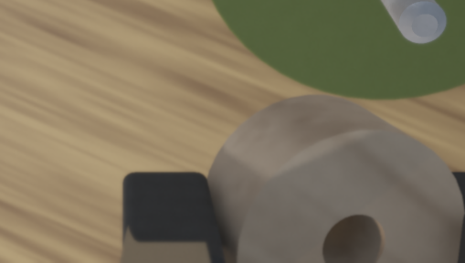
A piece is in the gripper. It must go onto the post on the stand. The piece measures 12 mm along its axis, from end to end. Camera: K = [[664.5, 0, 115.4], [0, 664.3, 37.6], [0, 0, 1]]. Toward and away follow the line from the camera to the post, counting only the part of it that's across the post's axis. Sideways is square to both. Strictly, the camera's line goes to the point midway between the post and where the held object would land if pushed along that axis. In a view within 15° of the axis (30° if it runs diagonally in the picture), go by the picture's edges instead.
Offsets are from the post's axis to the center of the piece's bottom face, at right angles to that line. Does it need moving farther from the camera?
No.
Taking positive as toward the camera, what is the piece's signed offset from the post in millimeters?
-8 mm
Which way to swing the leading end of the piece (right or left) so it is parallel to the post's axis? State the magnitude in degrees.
22° right
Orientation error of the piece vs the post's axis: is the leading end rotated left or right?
left
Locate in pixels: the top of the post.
[424, 25]
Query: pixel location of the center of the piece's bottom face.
[302, 193]
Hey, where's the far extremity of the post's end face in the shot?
[428, 36]
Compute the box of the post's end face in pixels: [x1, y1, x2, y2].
[411, 14, 437, 36]
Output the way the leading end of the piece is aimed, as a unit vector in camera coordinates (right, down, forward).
[-0.17, -0.22, 0.96]
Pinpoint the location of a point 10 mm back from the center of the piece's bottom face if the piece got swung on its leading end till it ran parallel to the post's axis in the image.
[308, 243]
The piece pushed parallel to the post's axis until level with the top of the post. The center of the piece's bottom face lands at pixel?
[295, 121]
